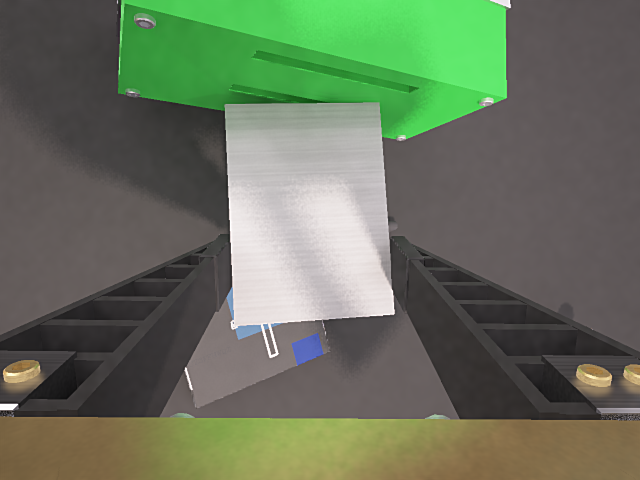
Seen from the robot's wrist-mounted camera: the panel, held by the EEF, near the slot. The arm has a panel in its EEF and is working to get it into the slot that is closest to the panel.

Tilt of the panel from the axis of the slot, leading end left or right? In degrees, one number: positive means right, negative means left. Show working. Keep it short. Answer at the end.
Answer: Leading end at (303, 105)
50 mm back along its center line: (310, 223)
If it were straight, that would be at (301, 224)
The difference has a component of 8.6 px right
At about 2.43 px/mm, that's 8.6 / 2.43 = 3.5 mm
Its tail end leans asin(3.5 / 50) = 4° that way, so its leading end points left
So: -4
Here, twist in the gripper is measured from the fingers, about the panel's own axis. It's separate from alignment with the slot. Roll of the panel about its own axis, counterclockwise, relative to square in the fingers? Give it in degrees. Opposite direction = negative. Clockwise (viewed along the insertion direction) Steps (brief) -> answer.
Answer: Across its leading end, its midline runs from (225, 106) to (377, 104)
Square in the fingers, that would run from (226, 109) to (379, 101)
So it's rolled about 6° clockwise
So: -6
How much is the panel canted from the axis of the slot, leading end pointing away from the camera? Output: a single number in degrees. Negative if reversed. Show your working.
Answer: If it were straight, the panel would be seen about 70° from end-on
It's seen about 69° from end-on
Its tail end leans 70 - 69 = 1° toward the camera, so its leading end points away from the camera
So: 1
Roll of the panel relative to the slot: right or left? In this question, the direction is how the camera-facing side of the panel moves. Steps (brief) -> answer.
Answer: Across its leading end, its midline runs from (225, 106) to (377, 104)
Matched to the slot, that would run from (227, 95) to (368, 113)
So it's rolled about 19° left
So: Left
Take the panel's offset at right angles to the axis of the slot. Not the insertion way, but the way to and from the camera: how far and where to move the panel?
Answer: 2.9 mm farther from the camera
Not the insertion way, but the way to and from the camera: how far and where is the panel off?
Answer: 2.9 mm too close to the camera
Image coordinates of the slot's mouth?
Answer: (307, 101)
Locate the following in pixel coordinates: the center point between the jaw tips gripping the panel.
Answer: (312, 258)
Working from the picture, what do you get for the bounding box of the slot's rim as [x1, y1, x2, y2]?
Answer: [229, 84, 376, 116]
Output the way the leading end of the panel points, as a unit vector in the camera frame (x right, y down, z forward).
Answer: [-0.06, -1.00, 0.07]
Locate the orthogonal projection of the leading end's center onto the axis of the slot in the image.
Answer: (307, 107)
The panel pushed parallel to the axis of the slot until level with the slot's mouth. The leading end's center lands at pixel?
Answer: (303, 98)
